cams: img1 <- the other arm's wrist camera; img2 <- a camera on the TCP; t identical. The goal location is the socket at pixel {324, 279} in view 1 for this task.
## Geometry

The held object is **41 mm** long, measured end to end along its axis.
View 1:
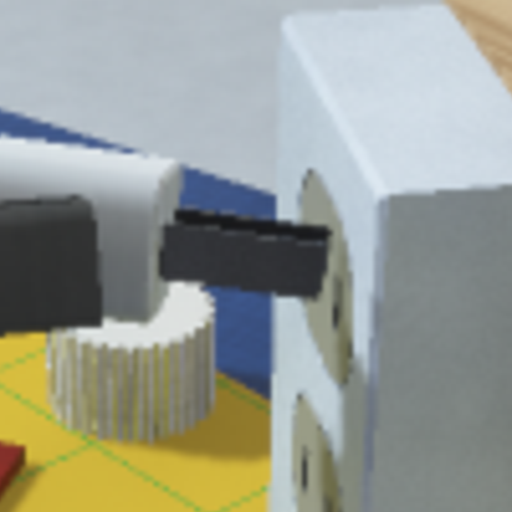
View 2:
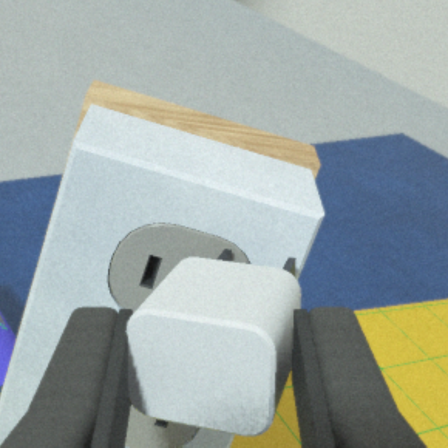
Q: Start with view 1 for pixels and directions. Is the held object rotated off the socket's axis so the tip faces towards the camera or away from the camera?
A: Towards
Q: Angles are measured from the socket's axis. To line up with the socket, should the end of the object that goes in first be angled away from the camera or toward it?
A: away
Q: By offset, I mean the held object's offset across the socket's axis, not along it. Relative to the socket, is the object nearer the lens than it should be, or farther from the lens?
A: Nearer
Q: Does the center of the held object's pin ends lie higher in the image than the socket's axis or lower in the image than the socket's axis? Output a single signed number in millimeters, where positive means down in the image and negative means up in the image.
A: -2
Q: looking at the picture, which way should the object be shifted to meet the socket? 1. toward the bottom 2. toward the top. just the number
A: 1
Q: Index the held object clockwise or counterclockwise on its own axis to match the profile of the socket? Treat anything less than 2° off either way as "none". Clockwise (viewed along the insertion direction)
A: Clockwise
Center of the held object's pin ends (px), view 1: (326, 263)
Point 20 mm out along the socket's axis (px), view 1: (166, 293)
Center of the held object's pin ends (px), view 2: (259, 268)
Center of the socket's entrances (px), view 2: (181, 280)
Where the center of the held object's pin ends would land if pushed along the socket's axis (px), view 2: (258, 258)
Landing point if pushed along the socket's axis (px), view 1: (354, 261)
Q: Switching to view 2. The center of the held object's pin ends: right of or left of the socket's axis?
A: Right
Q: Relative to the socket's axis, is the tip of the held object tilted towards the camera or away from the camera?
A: Away
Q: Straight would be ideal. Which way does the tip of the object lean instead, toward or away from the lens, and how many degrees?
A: Away from the lens, 10°
